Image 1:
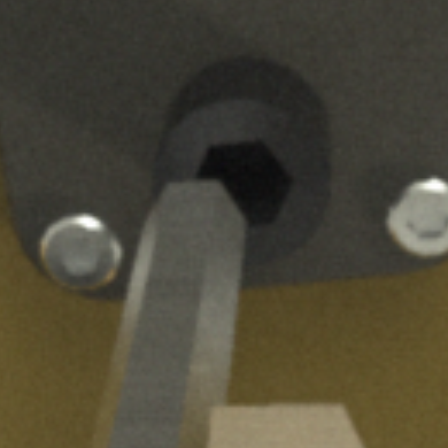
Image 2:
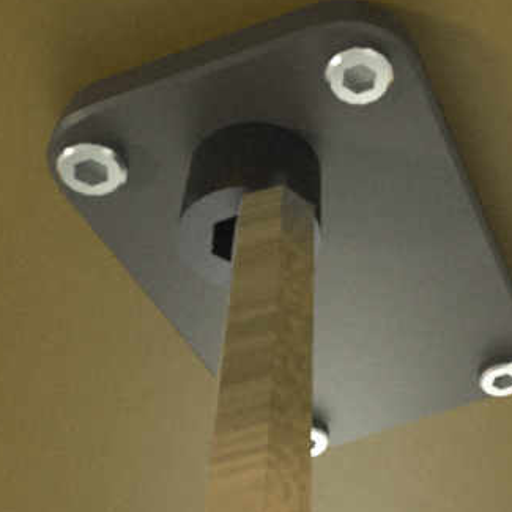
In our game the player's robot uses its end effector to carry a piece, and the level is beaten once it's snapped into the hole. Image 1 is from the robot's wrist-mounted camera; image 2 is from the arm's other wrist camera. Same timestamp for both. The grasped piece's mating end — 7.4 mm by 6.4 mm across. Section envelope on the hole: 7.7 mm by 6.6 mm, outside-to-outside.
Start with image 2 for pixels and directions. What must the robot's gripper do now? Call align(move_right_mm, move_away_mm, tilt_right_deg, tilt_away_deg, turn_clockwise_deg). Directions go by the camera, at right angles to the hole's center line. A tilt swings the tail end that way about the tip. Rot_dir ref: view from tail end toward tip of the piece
align(-2.1, 3.8, 0, 0, -5)
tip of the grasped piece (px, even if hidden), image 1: (196, 219)
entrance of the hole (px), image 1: (241, 185)
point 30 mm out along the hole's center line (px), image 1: (216, 381)
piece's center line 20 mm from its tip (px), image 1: (173, 344)
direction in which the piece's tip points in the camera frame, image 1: [0.05, -0.38, 0.92]
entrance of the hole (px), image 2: (249, 240)
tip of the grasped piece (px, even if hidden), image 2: (275, 212)
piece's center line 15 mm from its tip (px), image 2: (266, 345)
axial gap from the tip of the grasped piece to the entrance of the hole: 0 mm
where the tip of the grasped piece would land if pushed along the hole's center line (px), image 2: (275, 211)
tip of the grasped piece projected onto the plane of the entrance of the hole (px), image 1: (196, 219)
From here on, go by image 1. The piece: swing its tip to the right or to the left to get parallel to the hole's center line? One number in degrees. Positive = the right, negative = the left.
0
